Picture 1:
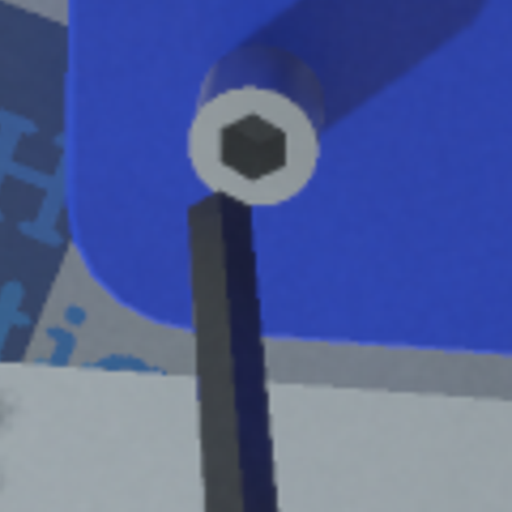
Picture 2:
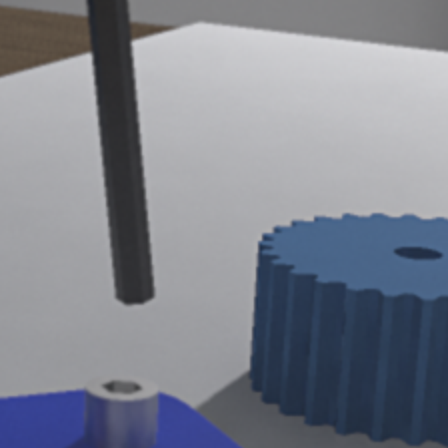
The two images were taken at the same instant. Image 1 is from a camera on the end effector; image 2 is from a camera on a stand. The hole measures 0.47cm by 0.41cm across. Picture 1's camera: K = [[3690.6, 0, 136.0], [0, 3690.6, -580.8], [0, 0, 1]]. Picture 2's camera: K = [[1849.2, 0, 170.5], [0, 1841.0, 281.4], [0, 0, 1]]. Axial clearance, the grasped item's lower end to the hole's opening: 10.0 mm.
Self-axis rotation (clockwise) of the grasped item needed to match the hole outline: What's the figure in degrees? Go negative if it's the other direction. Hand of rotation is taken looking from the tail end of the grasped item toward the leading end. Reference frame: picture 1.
+1
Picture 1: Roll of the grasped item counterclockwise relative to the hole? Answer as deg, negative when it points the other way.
+1
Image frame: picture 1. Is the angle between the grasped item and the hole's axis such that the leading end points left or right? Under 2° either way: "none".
left
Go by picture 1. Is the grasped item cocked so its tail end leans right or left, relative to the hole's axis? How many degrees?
8° right
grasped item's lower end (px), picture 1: x=219, y=220
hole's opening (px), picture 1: x=252, y=147
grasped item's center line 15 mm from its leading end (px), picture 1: x=228, y=352
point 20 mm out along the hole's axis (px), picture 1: x=218, y=308
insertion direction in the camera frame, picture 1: [0.13, -0.27, 0.95]
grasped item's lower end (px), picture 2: x=135, y=299
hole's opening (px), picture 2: x=122, y=387
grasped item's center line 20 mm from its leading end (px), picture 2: x=118, y=120
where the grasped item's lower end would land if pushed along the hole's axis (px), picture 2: x=131, y=386
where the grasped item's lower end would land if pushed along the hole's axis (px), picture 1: x=236, y=144
